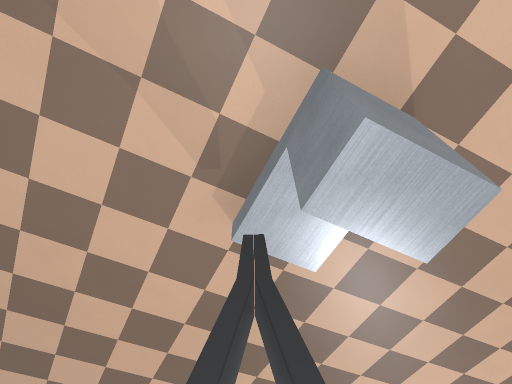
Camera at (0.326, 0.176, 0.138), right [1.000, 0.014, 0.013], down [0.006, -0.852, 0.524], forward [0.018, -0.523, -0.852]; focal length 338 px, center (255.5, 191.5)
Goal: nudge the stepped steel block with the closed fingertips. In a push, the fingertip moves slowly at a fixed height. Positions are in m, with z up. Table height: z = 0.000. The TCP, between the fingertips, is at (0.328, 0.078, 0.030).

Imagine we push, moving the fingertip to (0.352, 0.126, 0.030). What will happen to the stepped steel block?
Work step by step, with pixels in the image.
The push goes from (253, 253) to (323, 152).
In the image, it goes mostly up.
The center of mass is at (344, 174). Projected to the push's height, it's at (349, 183).
The push's line passes left of the center of mass.
Pushing up, left of the center of mass, turns it clockwise.
Answer: It slides, and turns clockwise by about 30° (seen from above).

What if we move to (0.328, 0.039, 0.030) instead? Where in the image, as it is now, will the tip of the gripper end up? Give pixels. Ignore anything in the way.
(253, 314)

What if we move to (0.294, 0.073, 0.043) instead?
(167, 285)
